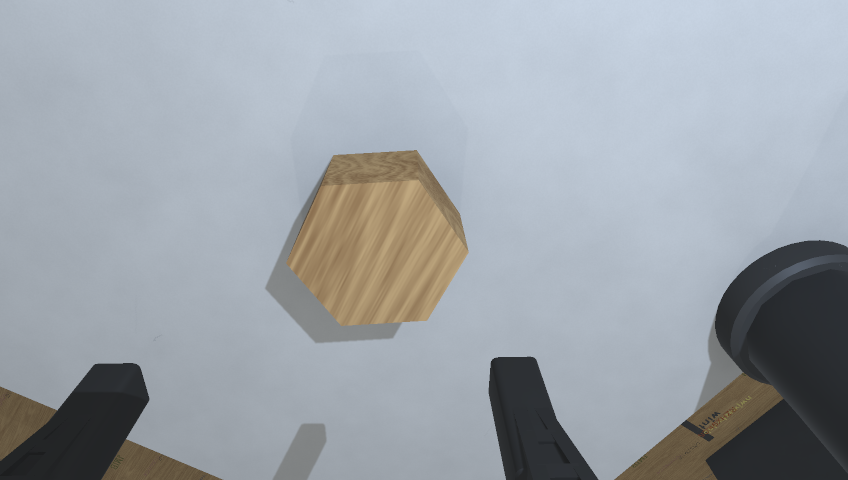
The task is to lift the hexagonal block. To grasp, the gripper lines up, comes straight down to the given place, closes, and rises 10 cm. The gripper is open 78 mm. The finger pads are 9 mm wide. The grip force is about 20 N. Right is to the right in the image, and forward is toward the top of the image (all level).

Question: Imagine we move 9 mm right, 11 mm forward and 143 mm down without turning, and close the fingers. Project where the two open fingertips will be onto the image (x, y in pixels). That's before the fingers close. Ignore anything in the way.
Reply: (296, 149) and (466, 149)

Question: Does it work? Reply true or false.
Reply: false
